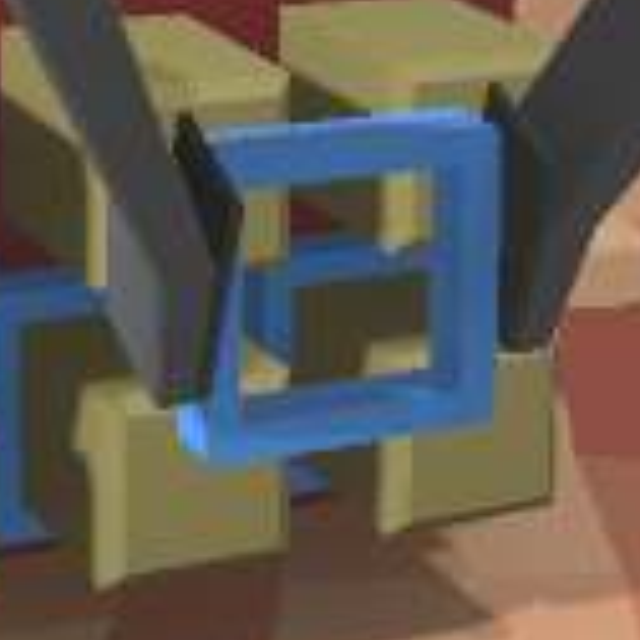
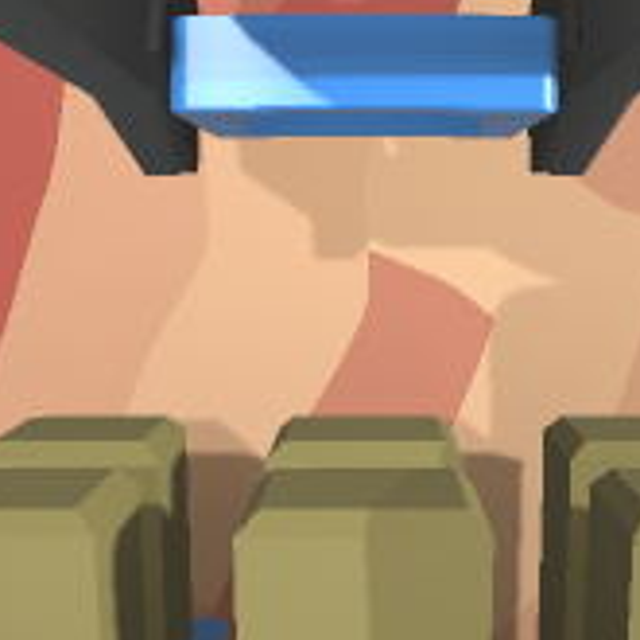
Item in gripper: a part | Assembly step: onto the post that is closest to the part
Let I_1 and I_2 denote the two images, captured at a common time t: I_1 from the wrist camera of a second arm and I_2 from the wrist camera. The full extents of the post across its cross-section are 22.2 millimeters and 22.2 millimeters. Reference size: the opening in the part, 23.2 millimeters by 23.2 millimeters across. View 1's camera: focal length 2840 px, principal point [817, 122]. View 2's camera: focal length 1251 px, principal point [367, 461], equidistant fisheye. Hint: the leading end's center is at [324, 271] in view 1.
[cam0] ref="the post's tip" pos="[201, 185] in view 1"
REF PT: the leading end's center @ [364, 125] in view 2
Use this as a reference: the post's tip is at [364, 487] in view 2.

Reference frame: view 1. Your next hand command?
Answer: It's lined up and straight, so push it straight on.
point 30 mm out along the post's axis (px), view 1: [311, 260]
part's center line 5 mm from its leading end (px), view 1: [344, 286]
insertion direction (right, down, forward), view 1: [-0.54, -0.23, 0.81]
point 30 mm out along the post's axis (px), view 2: [363, 160]
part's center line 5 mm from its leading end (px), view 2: [364, 70]
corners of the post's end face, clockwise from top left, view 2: [273, 468], [454, 468], [469, 509], [258, 509]
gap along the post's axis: 33.2 mm
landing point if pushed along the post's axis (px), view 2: [364, 486]
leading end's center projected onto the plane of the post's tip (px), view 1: [201, 188]
